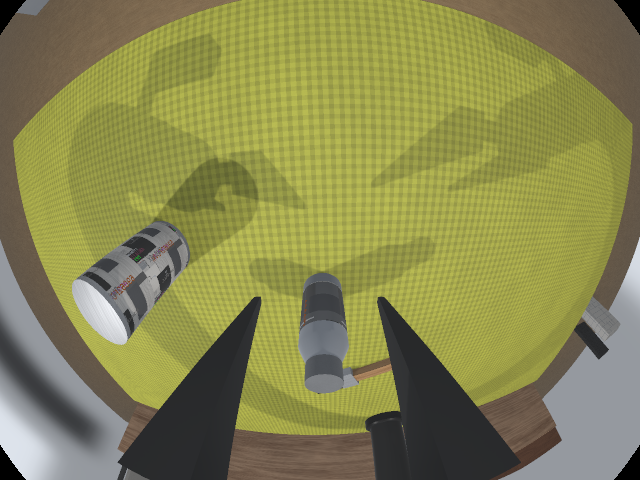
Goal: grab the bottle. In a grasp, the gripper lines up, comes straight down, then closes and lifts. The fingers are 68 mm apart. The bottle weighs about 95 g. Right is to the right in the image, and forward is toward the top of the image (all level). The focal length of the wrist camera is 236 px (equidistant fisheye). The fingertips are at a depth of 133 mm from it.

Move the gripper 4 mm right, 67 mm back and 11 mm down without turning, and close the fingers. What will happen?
It's held firmly, and lifts cleanly.
